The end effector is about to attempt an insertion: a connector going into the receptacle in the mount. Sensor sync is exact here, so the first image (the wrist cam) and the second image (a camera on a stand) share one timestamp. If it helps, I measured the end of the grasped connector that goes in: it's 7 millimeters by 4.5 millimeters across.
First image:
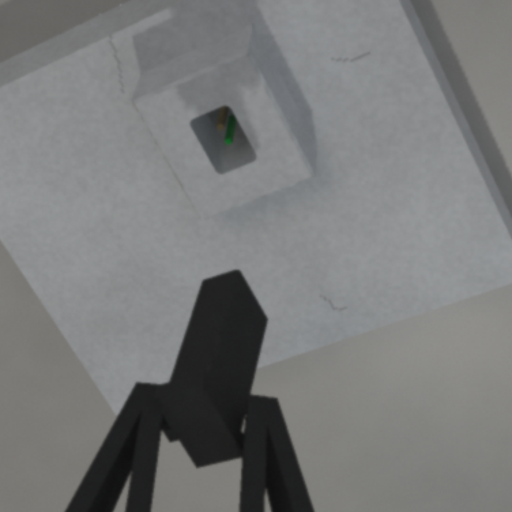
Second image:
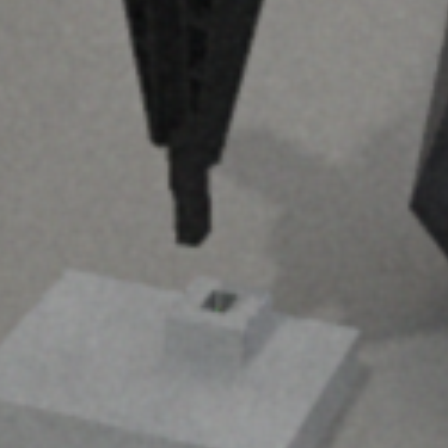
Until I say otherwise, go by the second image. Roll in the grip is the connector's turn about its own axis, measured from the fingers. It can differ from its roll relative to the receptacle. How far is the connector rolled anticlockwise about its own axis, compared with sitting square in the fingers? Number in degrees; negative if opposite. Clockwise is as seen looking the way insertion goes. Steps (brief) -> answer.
Across its tip, its midline runs from (181, 237) to (206, 240)
Square in the fingers, that would run from (185, 234) to (202, 242)
So it's rolled about 32° anticlockwise
Final answer: 32
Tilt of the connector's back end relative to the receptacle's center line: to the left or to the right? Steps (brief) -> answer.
Tip at (193, 238)
10 mm back along its center line: (191, 185)
If it were straight, that would be at (196, 186)
The difference has a component of 5.1 px to the left
At about 5.87 px/mm, that's 5.1 / 5.87 = 0.9 mm
Its back end leans asin(0.9 / 10) = 5° that way, so its tip points to the right
Final answer: left
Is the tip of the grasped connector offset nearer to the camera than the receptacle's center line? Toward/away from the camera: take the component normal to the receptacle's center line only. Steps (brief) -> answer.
The second image: tip at (193, 238), receptacle at (219, 301)
The first image: tip at (235, 299), receptacle at (223, 140)
Let g be the gap along the axis, d the offset away from the second image's camera, and s the offset to the right in the second image
s ≈ -5.0 mm
In the second image it looks 10.6 mm out along the axis: 0.88 g + 0.47 d = 10.6
In the first image it looks 4.3 mm across the axis (right is positive): -0.82 d + 0.58 s = 4.3
Solving: g = 16.7 mm, d = -8.8 mm
Final answer: yes
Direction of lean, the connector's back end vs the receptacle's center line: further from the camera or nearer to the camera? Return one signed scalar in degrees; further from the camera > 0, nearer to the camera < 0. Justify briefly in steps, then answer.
If it were straight, the connector would be seen about 63° from end-on
It's seen about 65° from end-on
Its back end leans 65 - 63 = 2° further from the camera, so its tip points nearer to the camera
Final answer: 2
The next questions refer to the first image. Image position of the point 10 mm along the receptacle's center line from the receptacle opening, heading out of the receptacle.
(215, 183)
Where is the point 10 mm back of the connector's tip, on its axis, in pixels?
(218, 360)
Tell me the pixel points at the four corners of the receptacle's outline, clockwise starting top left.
(187, 121), (228, 103), (259, 159), (218, 176)
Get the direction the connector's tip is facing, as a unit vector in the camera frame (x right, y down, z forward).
[0.26, -0.50, 0.83]
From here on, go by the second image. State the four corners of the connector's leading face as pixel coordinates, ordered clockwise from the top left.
(188, 229), (212, 231), (199, 248), (174, 245)
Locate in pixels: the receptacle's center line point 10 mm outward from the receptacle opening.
(221, 252)
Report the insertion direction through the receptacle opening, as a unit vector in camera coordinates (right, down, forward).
[-0.02, 0.88, 0.47]
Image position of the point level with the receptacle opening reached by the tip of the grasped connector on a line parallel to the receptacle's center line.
(189, 324)
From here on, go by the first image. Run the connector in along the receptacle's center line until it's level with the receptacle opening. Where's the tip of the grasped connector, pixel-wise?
(246, 216)
